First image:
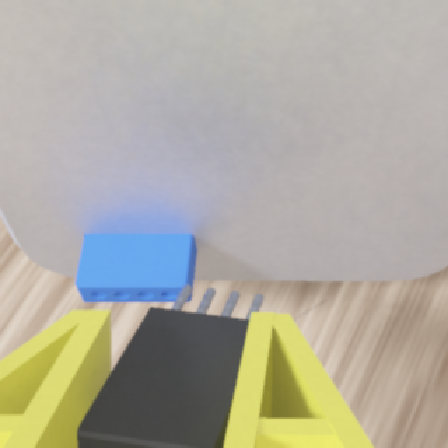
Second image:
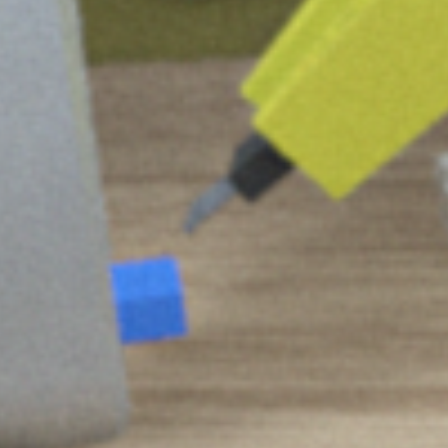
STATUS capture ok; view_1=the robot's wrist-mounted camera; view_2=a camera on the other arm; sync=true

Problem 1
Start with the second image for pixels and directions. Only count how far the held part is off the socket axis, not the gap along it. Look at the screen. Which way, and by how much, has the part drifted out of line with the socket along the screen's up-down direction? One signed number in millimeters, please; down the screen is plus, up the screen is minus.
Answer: -7.0 mm
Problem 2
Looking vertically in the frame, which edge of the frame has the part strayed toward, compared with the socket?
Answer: The top edge
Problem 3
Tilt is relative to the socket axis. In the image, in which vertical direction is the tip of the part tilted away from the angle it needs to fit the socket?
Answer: Down
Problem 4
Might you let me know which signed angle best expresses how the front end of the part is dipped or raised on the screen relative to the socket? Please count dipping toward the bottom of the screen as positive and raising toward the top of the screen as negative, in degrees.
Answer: +30°
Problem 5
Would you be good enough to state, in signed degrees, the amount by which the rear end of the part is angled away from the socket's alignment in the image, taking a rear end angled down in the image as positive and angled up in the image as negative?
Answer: -30°
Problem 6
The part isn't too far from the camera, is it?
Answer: Yes, it is.
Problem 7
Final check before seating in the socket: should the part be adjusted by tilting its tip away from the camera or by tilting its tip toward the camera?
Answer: It should be adjusted by tilting its tip 18° toward the camera.
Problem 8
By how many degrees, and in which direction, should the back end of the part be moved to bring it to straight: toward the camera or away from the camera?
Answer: 18°, away from the camera
